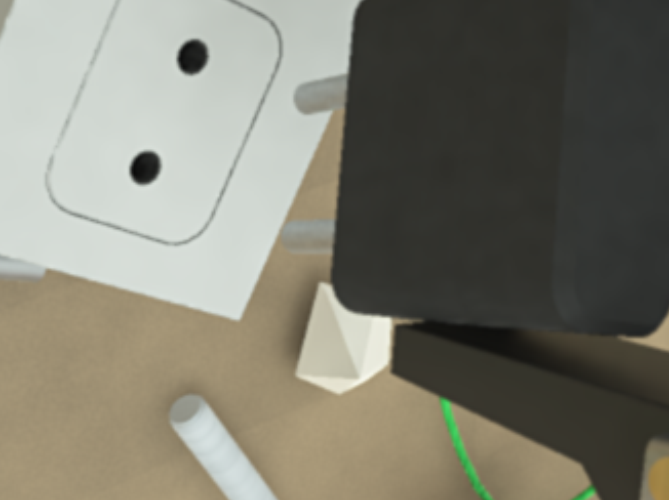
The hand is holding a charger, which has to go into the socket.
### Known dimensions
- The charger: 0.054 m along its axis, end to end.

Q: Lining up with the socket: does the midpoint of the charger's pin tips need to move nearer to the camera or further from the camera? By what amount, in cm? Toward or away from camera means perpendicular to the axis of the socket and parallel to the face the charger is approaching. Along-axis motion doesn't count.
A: Nearer, 0.28 cm

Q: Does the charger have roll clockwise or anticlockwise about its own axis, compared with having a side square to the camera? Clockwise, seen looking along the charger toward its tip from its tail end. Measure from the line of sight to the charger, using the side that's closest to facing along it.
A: Clockwise

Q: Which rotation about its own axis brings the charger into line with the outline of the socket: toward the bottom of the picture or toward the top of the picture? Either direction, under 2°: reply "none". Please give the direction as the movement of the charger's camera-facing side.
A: Up

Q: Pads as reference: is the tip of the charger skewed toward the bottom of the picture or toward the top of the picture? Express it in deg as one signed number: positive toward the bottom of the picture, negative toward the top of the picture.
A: 10

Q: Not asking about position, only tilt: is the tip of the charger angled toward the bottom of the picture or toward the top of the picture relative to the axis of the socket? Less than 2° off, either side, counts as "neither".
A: Down

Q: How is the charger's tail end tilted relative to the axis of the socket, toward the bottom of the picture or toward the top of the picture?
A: Up

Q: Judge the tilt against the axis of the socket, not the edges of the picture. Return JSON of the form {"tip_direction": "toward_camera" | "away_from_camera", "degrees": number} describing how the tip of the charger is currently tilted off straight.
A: {"tip_direction": "away_from_camera", "degrees": 9}

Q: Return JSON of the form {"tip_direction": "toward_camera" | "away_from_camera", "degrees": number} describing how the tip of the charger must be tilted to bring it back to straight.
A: {"tip_direction": "toward_camera", "degrees": 9}

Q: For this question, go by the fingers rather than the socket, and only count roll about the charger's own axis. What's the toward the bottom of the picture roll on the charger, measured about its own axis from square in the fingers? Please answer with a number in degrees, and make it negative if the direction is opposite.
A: -8
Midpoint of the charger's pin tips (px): (298, 167)
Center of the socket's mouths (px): (169, 112)
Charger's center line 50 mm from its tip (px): (602, 132)
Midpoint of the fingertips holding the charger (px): (478, 134)
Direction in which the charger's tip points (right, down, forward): [-0.48, 0.04, 0.87]
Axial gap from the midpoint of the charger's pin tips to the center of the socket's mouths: 3.08 cm
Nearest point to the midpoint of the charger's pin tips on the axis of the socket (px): (280, 167)
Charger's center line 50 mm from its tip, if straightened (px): (592, 310)
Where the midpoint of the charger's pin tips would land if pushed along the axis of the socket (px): (185, 113)
